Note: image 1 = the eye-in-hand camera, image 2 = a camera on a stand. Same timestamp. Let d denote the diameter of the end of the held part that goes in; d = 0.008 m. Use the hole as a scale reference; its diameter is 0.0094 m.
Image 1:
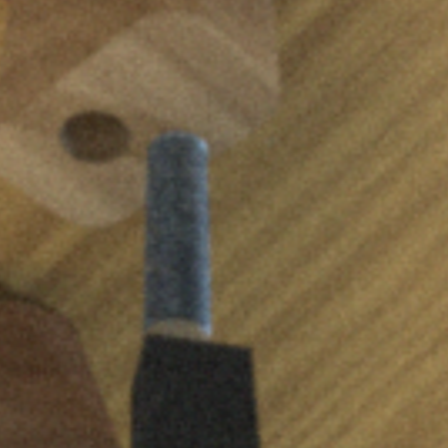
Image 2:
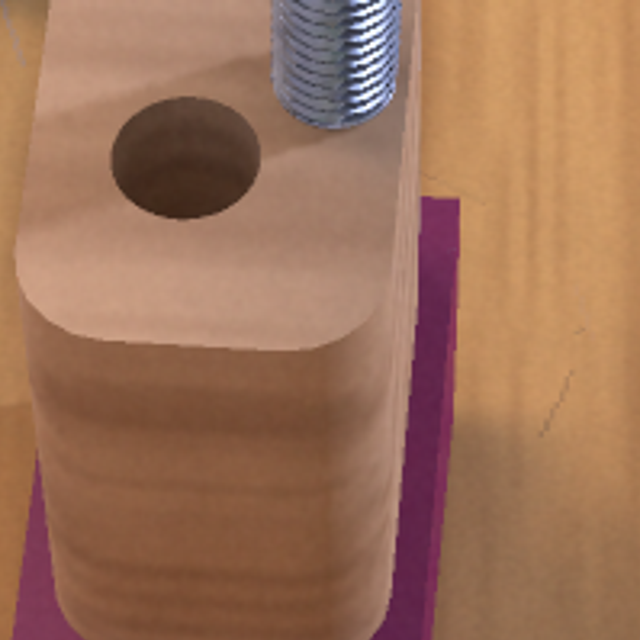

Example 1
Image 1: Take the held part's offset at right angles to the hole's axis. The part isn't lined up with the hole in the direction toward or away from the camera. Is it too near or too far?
Too far

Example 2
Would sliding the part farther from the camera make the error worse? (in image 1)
Yes

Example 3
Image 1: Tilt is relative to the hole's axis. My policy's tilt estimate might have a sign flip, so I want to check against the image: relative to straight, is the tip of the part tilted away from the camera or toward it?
The tip is tilted toward the camera.

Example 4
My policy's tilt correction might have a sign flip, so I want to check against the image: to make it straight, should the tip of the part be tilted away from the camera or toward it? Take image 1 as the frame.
The tip should be tilted away from the camera.

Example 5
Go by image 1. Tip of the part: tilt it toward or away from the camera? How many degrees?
Away, 3°

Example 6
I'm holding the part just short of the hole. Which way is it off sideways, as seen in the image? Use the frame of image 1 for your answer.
Right.
